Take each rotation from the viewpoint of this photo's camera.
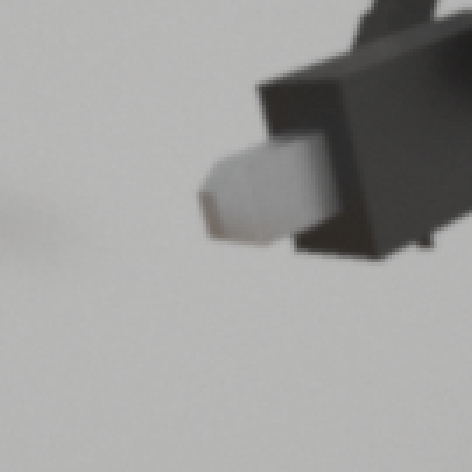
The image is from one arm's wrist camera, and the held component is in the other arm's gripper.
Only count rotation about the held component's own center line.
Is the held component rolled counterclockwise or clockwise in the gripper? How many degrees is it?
clockwise, 15°
